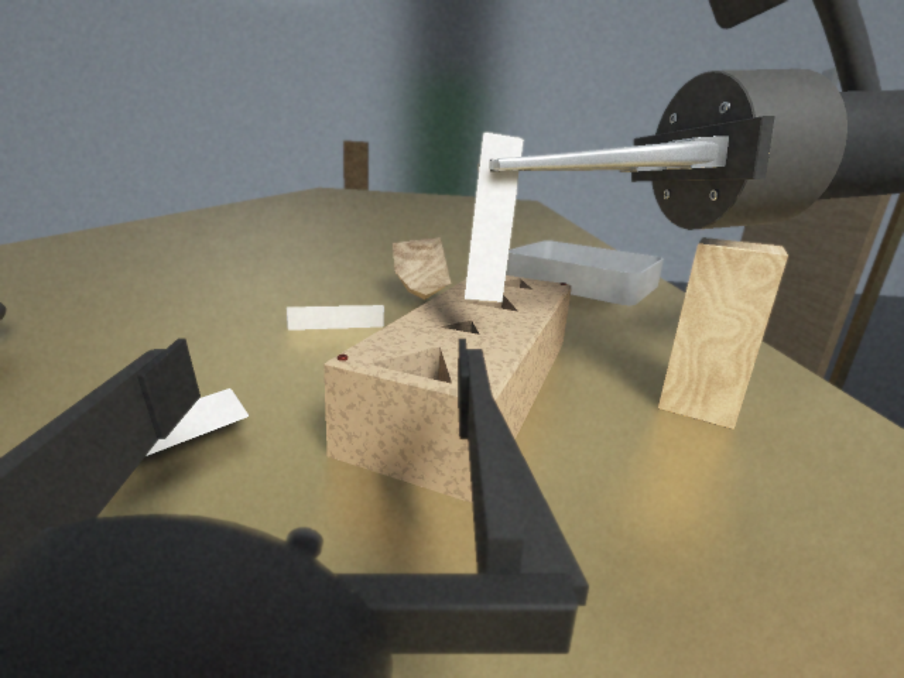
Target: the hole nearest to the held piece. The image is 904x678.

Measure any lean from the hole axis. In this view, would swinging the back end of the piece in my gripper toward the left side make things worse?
No

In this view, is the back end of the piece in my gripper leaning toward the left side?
No

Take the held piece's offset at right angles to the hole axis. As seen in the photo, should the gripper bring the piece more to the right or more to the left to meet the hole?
It should bring it more to the left.

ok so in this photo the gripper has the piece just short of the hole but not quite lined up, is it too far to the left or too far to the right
too far to the right

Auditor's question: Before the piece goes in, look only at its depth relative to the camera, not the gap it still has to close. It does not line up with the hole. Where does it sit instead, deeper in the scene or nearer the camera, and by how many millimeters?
Nearer the camera, 14.9 mm

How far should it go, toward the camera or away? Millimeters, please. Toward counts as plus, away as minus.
-14.9 mm

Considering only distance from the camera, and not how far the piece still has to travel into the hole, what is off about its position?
It is too close to the camera

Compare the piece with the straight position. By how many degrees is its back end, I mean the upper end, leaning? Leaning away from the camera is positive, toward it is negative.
+9.4°

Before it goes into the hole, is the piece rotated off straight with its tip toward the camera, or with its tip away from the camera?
It's rotated with its tip toward the camera.
